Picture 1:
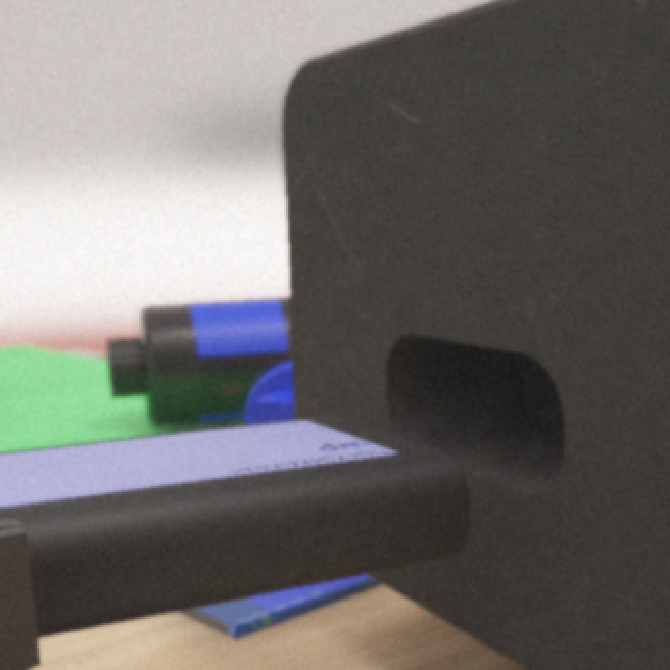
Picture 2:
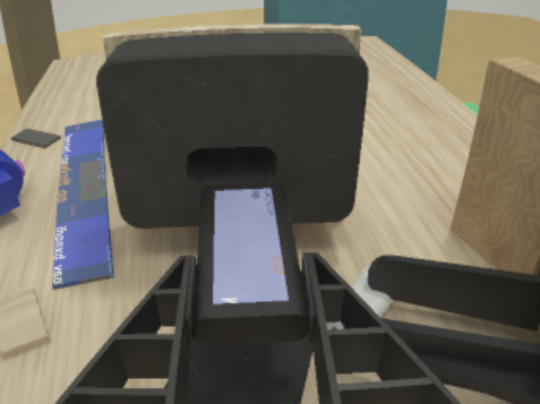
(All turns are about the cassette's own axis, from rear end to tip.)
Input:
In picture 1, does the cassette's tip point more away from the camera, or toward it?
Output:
Away
